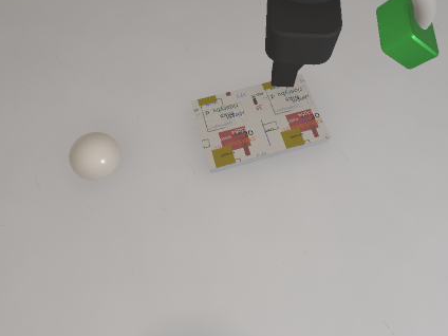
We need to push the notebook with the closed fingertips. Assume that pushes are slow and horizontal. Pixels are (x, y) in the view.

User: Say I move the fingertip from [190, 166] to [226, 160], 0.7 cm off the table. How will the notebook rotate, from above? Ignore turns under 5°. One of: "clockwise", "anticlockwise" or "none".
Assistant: anticlockwise
